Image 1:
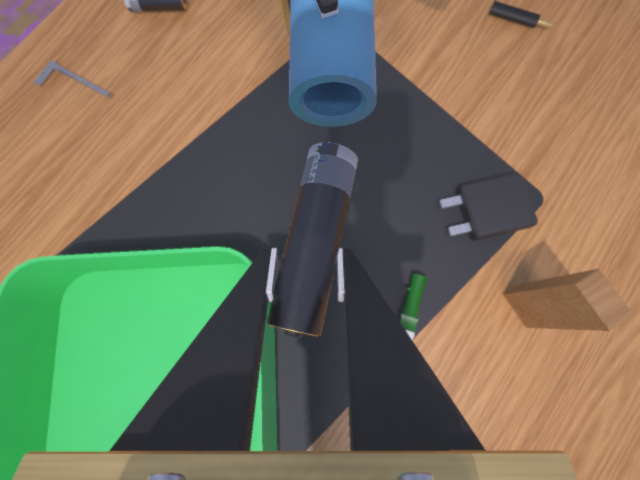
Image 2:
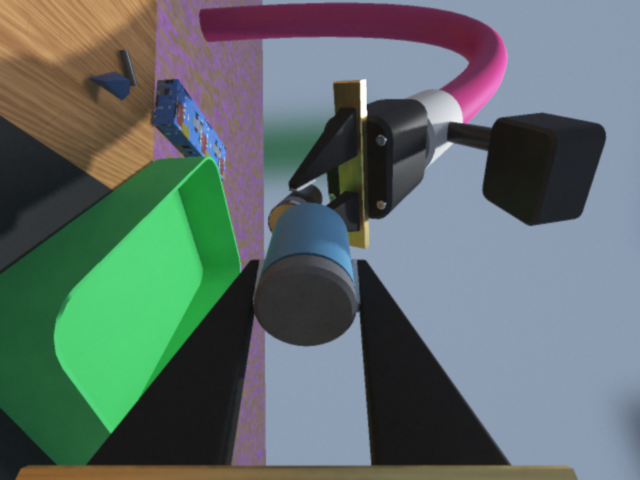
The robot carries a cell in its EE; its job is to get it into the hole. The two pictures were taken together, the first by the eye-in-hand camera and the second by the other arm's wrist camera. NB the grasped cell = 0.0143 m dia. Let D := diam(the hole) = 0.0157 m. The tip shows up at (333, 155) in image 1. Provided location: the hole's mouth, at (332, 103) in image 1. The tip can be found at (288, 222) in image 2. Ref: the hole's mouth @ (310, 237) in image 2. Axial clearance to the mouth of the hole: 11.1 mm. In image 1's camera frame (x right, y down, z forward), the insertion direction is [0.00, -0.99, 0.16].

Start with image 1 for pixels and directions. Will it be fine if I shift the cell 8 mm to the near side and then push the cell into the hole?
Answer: Not yet. Swing the cell's tail end 12.1 deg right and 4.6 deg to the far side, pivoting on its tip. Then make that move, and slide it straight in.
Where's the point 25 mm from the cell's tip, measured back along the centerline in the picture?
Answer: (314, 237)
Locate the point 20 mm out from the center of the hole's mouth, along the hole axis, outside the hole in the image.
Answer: (332, 174)
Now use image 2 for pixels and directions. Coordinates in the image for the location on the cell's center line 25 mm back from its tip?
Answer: (299, 208)
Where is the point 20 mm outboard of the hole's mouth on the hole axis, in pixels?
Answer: (312, 211)
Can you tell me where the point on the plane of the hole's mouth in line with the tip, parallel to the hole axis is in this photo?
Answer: (284, 238)
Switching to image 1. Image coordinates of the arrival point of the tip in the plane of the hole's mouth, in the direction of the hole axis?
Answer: (333, 120)
